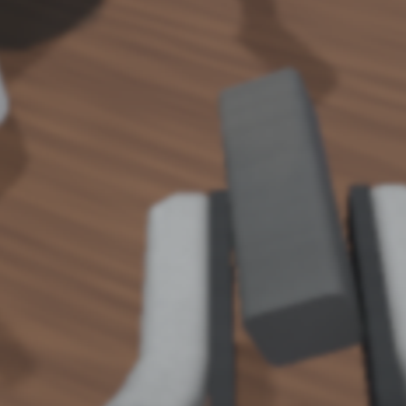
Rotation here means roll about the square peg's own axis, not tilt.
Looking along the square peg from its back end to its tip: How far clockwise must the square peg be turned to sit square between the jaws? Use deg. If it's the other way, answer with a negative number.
19

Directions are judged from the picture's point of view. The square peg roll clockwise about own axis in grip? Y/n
No

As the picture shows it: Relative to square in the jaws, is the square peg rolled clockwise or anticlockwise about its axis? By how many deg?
Anticlockwise, 19°
